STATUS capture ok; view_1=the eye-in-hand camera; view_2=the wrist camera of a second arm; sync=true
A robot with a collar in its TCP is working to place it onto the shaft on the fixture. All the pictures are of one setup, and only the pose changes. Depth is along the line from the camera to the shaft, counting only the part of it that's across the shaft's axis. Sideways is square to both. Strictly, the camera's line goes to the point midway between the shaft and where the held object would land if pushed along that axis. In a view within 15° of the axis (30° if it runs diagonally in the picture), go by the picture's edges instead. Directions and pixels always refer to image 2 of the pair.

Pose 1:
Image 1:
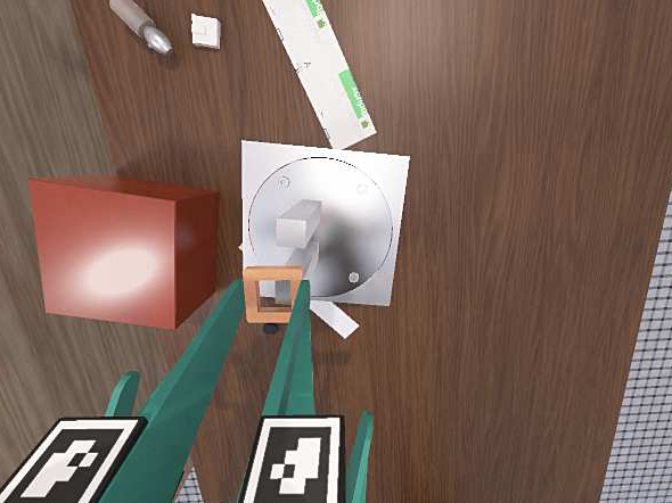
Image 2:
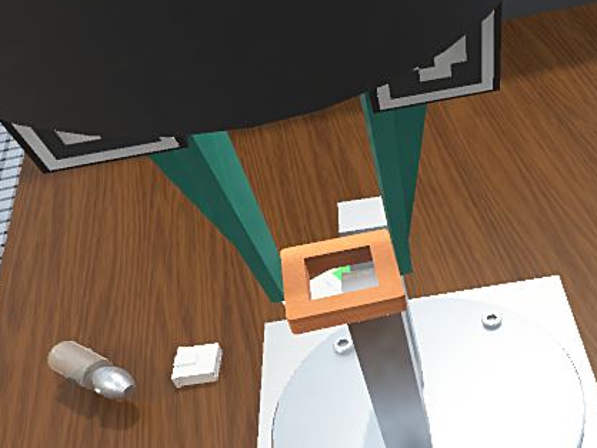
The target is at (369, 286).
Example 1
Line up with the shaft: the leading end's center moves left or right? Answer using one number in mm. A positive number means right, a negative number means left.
4.7
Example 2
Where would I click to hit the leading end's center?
(344, 287)
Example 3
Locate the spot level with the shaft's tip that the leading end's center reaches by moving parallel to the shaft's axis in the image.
(345, 290)

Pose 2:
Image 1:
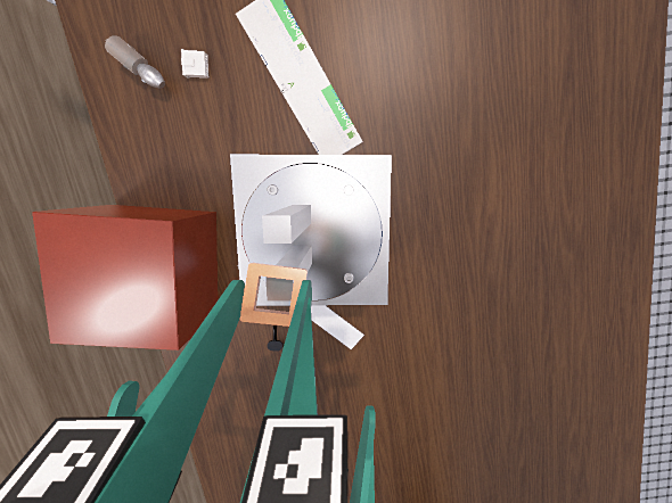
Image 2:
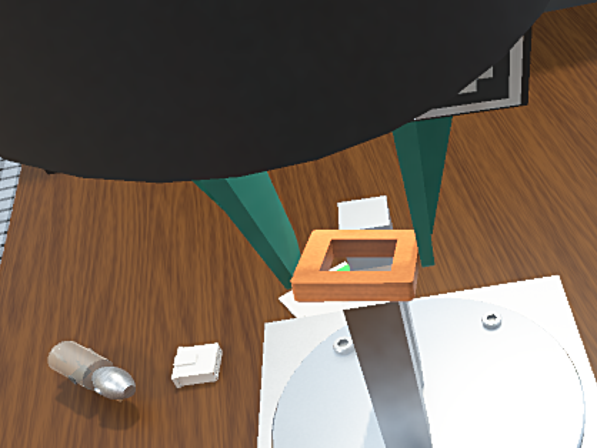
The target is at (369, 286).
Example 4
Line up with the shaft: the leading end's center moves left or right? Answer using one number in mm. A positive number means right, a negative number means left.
0.7
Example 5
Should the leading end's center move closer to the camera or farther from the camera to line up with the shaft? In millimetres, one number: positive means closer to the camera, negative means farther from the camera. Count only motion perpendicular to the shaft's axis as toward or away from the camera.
-0.4
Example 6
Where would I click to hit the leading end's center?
(362, 273)
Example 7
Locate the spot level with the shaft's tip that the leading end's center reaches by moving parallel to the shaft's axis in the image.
(366, 288)

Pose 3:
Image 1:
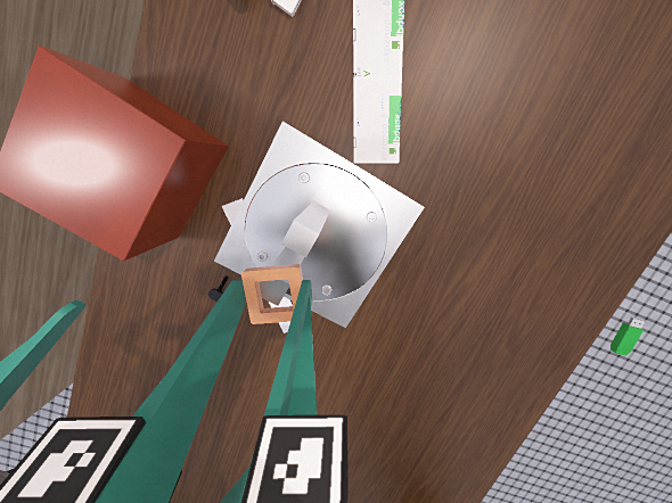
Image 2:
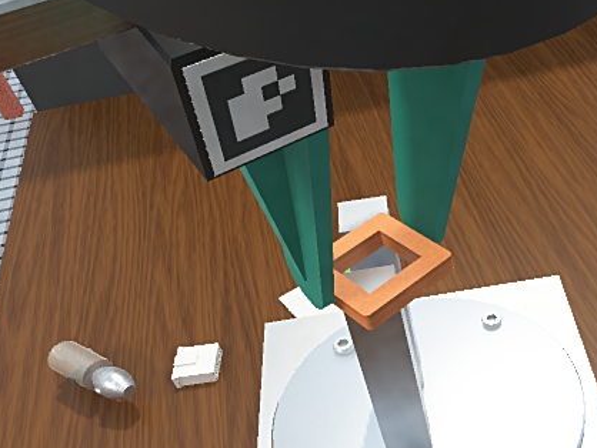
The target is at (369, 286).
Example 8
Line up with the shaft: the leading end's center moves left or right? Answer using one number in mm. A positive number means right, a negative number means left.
-2.5
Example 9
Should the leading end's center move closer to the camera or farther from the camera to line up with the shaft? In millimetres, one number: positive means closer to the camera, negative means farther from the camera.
0.7
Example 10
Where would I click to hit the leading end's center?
(379, 276)
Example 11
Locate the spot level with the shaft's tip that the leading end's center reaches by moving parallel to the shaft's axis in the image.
(380, 281)

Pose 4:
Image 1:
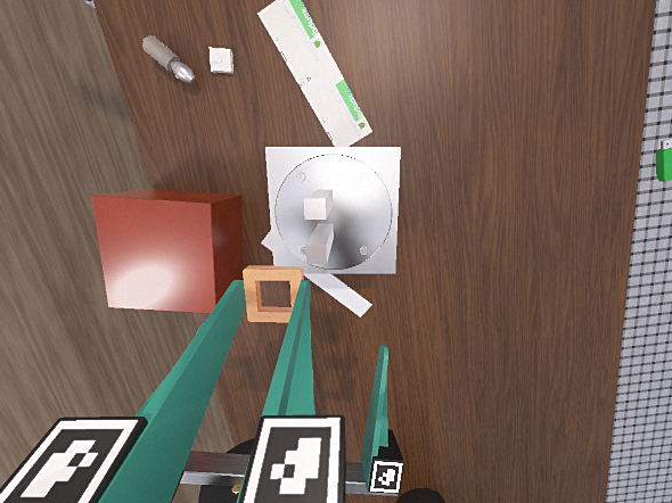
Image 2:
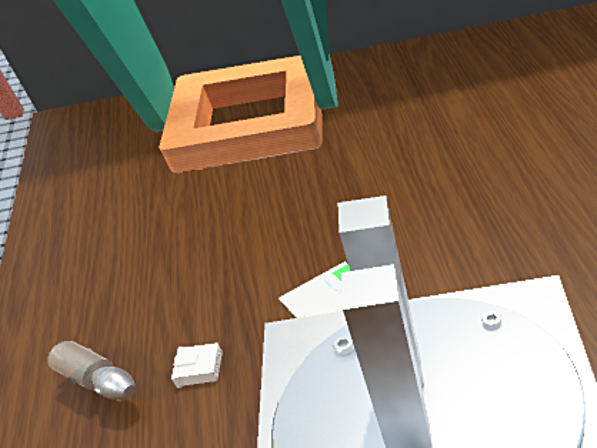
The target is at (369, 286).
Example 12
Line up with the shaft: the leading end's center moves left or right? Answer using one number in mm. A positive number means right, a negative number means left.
11.0
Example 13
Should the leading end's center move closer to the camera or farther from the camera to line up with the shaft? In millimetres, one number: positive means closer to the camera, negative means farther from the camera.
-0.9
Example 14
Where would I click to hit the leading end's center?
(251, 122)
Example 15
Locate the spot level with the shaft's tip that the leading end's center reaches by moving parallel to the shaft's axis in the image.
(315, 304)

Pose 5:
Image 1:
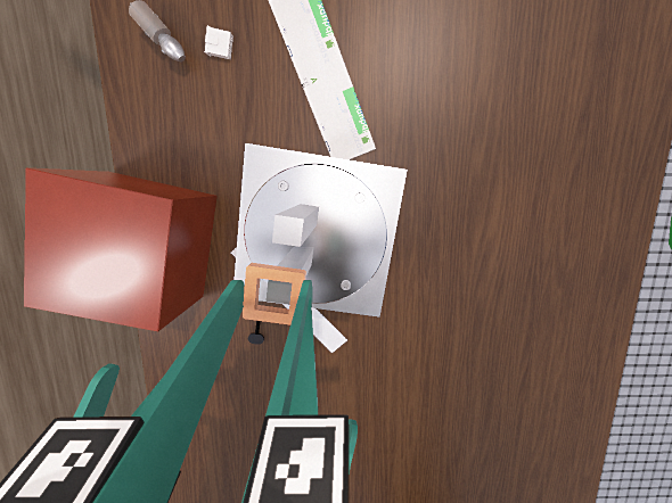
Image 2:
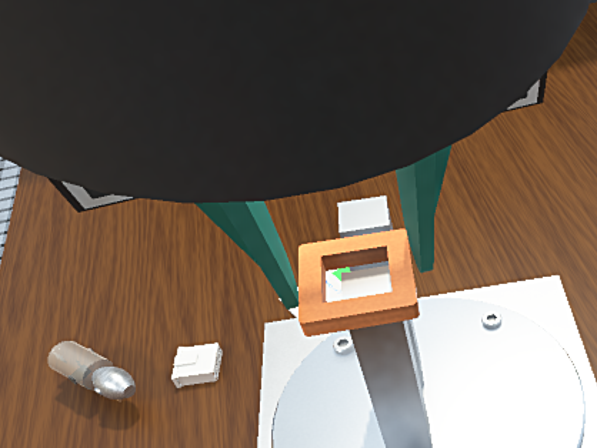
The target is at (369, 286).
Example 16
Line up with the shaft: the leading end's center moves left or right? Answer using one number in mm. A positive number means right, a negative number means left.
1.9
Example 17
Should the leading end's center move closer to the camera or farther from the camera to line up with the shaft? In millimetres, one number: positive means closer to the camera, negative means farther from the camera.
-0.5
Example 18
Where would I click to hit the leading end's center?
(359, 288)
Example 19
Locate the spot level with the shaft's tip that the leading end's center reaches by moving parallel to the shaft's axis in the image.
(360, 290)
